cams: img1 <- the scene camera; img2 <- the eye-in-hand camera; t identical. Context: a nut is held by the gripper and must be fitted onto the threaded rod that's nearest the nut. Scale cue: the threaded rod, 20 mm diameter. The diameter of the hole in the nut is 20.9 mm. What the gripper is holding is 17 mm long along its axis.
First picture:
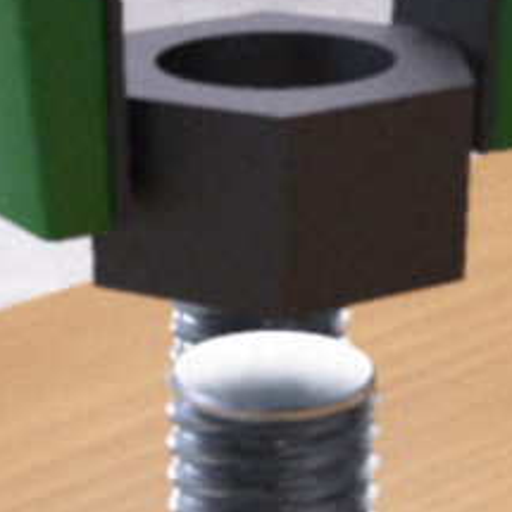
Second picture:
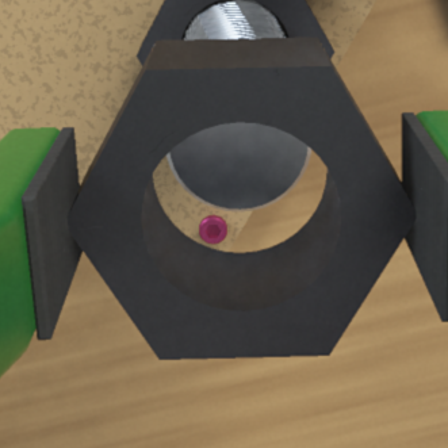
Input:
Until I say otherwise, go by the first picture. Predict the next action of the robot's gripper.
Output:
It's lined up and straight, so guide it straight on.
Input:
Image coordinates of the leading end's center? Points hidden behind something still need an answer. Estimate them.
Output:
(275, 250)
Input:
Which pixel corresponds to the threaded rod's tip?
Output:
(273, 368)
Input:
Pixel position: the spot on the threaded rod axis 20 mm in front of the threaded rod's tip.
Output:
(273, 154)
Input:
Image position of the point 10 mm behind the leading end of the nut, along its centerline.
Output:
(275, 139)
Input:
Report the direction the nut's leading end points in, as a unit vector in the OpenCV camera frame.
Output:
[0.01, 0.87, 0.50]
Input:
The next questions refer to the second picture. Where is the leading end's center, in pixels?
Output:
(239, 171)
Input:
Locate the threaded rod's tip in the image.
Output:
(238, 143)
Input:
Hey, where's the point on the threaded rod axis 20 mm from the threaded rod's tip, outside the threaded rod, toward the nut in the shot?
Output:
(240, 192)
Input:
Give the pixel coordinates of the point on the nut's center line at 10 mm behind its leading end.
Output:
(240, 198)
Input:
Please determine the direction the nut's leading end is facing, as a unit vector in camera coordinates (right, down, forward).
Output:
[-0.02, -0.30, 0.95]
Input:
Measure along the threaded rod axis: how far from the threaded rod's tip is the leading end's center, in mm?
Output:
11.3 mm
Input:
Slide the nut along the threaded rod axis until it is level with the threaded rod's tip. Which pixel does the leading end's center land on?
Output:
(238, 145)
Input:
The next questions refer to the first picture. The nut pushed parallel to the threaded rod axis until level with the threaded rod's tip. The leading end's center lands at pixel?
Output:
(274, 369)
